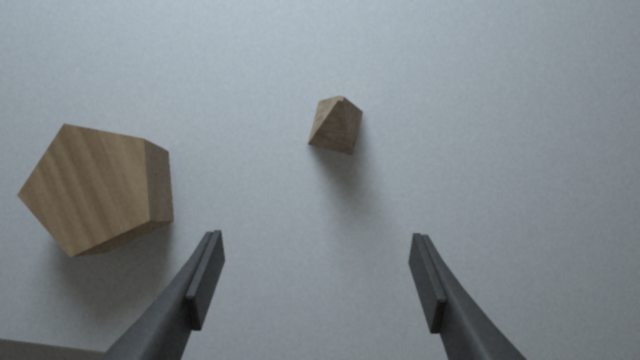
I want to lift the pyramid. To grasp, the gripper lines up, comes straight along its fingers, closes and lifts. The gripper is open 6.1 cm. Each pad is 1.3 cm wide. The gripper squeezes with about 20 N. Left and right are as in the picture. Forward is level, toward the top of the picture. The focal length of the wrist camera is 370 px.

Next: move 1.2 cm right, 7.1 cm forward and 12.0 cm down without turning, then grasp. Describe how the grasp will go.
It's held firmly, and lifts cleanly.

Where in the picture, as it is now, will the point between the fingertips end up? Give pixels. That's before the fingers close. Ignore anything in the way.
[334, 130]

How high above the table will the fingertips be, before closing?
1.8 cm
